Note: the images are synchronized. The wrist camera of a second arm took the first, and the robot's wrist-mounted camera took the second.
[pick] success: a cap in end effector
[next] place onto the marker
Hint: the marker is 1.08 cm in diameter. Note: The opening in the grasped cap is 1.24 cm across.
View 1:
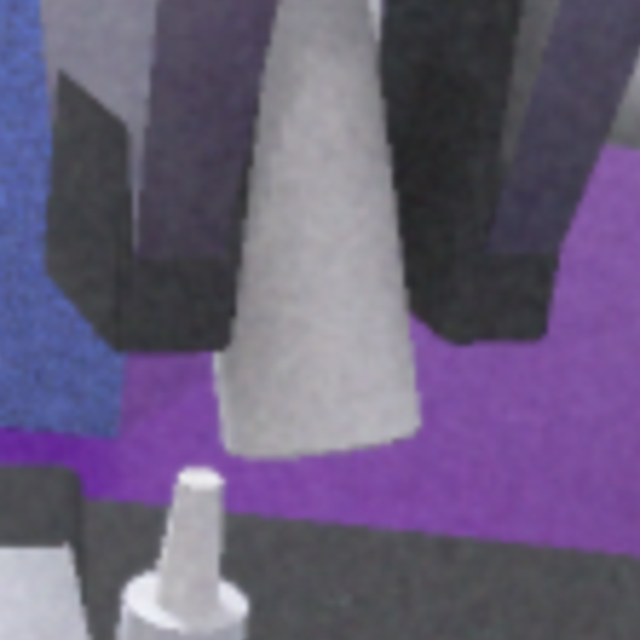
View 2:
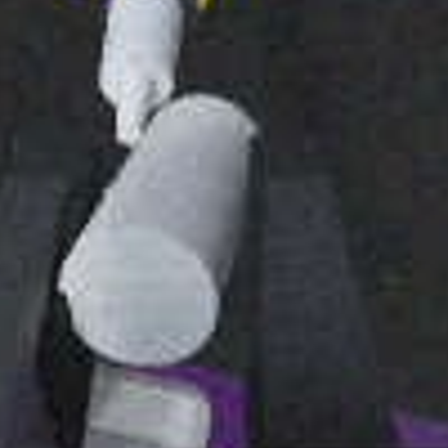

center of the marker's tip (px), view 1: (200, 478)
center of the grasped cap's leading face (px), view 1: (322, 439)
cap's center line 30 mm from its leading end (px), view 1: (274, 53)
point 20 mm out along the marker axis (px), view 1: (229, 230)
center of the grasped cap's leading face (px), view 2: (204, 151)
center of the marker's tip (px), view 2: (128, 135)
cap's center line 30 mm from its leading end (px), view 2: (152, 266)
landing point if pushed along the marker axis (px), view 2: (205, 136)
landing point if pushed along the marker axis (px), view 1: (317, 473)
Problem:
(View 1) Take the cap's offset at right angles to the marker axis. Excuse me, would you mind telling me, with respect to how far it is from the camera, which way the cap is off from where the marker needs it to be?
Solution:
Too far from the camera
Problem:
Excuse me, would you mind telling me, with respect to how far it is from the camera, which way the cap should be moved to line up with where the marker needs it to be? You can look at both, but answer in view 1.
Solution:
Nearer the camera
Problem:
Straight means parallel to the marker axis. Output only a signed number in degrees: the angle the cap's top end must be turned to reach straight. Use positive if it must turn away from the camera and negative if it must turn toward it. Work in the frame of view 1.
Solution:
-15
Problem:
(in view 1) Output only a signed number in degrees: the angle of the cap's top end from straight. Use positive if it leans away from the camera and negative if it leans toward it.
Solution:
15
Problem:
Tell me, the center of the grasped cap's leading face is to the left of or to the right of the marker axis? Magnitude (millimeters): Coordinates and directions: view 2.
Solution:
right, 9.7 mm
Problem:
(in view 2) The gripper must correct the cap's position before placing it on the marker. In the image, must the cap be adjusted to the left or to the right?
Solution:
To the left
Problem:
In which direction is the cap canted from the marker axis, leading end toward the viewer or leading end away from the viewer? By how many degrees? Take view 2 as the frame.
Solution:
away, 18 degrees
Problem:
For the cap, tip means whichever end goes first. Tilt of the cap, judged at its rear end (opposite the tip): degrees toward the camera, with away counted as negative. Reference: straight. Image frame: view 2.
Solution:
18°
